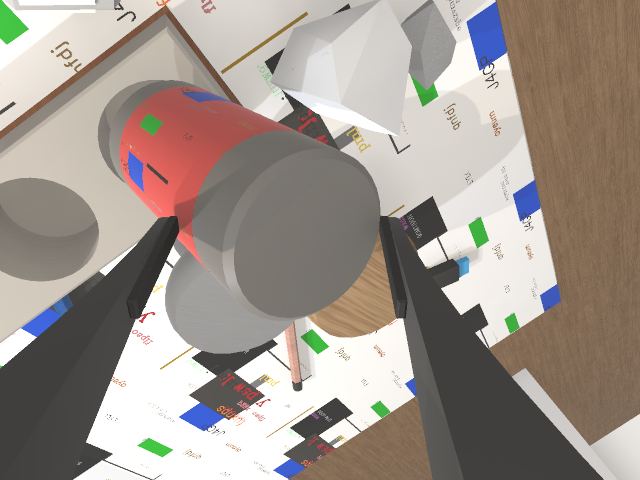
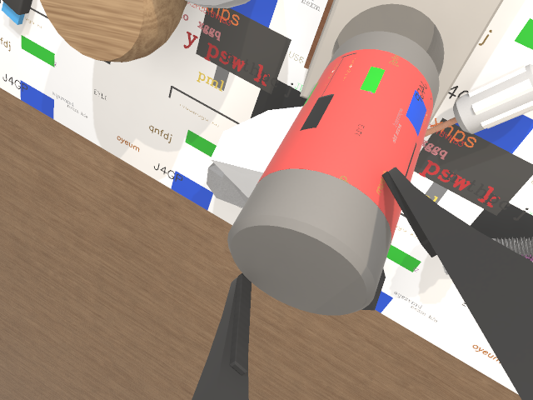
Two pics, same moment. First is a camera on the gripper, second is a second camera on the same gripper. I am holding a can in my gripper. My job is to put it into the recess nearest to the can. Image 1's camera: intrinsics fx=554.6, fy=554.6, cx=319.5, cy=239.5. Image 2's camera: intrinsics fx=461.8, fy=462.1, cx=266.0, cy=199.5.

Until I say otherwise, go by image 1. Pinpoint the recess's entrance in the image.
(161, 139)
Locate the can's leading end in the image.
(170, 141)
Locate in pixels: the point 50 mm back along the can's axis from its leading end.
(223, 179)
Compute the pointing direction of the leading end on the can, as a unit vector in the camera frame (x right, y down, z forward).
[-0.55, -0.38, 0.75]
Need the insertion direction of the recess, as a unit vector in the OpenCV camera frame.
[-0.26, -0.46, 0.85]
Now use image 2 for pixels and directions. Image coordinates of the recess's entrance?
(386, 61)
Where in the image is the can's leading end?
(382, 80)
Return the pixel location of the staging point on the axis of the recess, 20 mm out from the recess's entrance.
(386, 78)
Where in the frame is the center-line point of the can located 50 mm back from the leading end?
(348, 156)
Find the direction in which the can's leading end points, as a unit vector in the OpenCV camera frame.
[0.40, -0.71, 0.58]
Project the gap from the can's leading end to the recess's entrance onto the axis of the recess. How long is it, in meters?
0.011 m
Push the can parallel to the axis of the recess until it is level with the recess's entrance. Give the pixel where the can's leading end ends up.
(382, 71)
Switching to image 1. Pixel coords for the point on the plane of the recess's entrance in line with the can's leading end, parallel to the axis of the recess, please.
(169, 132)
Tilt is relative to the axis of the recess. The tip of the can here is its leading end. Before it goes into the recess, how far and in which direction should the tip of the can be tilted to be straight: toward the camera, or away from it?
3° toward the camera
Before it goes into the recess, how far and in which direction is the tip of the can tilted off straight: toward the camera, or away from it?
3° away from the camera
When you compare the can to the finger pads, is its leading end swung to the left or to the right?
left
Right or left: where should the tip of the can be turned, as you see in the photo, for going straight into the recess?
right
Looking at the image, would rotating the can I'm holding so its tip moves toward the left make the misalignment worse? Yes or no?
Yes
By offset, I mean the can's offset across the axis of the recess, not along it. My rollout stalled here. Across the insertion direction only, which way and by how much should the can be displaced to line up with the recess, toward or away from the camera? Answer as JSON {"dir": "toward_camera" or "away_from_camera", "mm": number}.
{"dir": "away_from_camera", "mm": 3}
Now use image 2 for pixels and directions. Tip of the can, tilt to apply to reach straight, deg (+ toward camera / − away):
-11°
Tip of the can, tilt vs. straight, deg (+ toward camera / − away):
11°
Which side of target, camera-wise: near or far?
Far.
